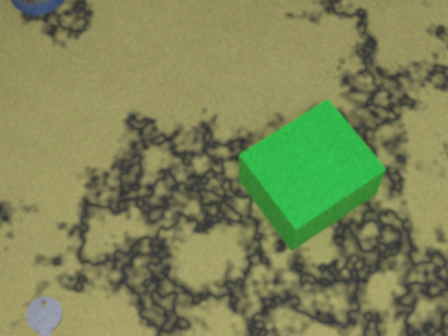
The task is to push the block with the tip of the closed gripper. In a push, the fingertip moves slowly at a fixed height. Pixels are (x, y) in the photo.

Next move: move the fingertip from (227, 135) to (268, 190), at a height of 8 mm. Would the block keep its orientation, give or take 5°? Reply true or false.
false
